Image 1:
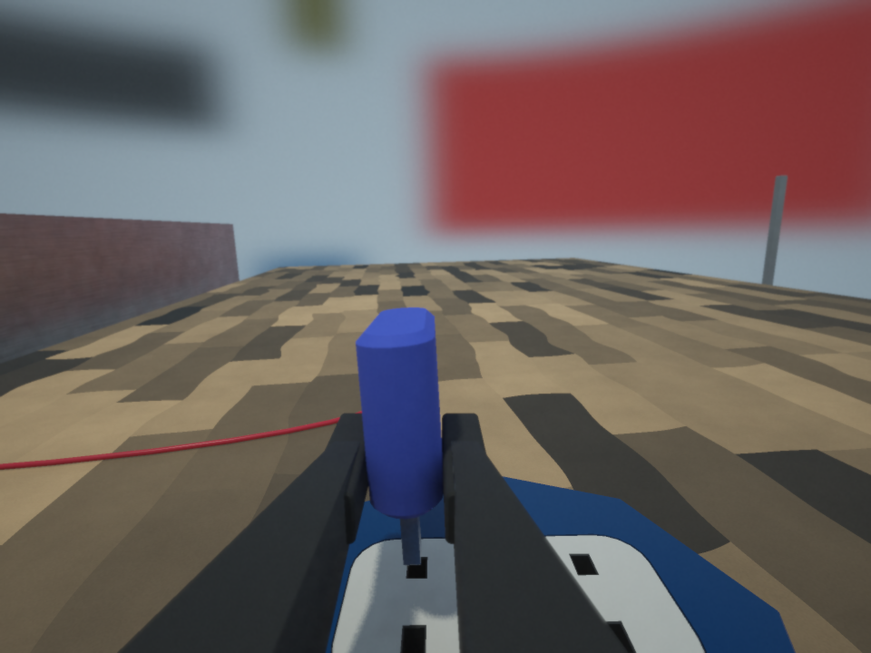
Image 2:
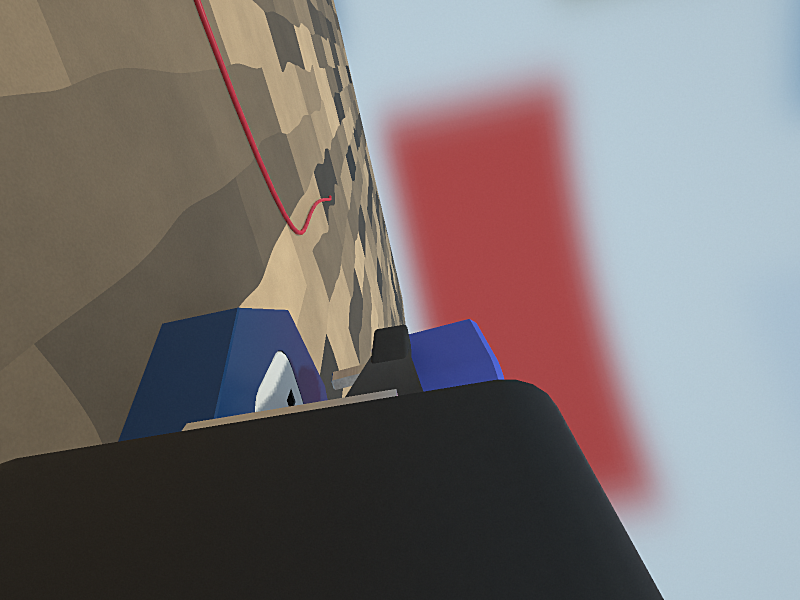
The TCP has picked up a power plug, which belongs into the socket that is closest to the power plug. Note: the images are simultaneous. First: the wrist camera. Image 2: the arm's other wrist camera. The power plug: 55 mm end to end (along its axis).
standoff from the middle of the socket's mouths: 14.4 mm
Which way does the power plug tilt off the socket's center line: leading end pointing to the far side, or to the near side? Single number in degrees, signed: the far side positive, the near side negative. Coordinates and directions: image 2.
-1
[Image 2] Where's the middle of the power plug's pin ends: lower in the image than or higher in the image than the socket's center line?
higher
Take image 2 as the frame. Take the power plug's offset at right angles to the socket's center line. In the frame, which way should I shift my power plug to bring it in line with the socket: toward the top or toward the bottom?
bottom
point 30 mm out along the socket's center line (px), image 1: (411,492)
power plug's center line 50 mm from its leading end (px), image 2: (473,360)
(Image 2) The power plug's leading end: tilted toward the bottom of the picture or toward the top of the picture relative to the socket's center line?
down
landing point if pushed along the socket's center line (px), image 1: (416,575)
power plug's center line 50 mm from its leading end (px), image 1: (401,341)
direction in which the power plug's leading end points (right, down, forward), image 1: [0.06, 0.98, 0.17]
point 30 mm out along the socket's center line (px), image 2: (375,401)
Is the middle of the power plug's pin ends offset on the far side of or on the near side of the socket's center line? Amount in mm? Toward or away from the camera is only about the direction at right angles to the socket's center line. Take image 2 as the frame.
far side, 7.0 mm
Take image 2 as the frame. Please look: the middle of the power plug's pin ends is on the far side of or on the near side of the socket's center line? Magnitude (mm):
far side, 7.0 mm
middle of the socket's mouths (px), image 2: (284,419)
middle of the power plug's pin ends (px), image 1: (414,528)
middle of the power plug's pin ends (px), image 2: (330,397)
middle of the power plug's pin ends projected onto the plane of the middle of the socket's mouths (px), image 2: (289,405)
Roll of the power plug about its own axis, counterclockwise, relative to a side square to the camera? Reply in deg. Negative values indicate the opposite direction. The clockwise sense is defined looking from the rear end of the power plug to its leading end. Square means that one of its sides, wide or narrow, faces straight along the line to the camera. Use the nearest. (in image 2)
29
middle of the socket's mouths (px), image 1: (415,600)
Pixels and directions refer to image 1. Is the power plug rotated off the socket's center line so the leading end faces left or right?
right
